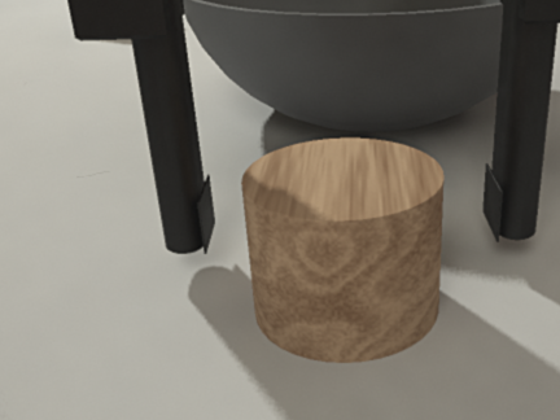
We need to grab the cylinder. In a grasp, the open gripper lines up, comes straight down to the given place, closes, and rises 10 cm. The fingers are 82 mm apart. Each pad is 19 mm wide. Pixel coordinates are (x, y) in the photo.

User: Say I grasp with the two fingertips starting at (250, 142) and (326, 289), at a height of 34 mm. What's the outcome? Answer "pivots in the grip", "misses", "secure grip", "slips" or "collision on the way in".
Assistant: secure grip
